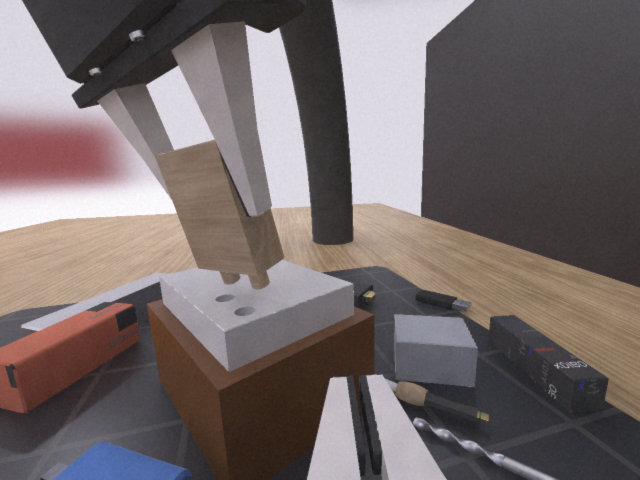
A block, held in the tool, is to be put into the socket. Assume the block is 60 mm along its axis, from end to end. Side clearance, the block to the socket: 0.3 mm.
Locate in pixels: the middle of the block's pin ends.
(246, 283)
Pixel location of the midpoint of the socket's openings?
(234, 304)
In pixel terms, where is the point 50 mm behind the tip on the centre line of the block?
(208, 171)
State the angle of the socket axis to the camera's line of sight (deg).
67°
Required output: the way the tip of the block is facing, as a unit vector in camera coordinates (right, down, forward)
[0.21, 0.92, 0.34]
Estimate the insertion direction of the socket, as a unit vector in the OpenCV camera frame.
[0.04, 0.98, 0.22]
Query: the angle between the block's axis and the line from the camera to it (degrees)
67°
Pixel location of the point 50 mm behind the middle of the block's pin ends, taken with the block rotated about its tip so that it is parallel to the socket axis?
(235, 167)
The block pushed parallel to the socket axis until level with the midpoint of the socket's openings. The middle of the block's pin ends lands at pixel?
(247, 296)
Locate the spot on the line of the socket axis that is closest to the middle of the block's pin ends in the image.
(233, 289)
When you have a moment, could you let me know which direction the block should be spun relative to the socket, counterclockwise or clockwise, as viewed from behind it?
Clockwise
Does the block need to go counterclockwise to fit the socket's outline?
No
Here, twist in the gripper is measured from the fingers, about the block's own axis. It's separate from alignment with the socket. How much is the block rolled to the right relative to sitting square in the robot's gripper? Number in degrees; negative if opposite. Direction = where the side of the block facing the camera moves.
3
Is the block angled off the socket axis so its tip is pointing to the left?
No
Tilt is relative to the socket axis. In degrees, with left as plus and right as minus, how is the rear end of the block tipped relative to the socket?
+12°
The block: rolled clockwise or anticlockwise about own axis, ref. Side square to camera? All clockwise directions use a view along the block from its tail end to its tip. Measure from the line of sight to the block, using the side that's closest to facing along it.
Anticlockwise
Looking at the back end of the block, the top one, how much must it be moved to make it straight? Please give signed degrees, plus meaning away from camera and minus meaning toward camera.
+4°
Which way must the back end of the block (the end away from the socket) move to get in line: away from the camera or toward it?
Away from the camera
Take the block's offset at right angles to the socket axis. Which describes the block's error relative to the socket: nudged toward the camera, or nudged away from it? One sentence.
It's nudged away from the camera.
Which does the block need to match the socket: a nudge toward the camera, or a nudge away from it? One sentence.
It needs a nudge toward the camera.
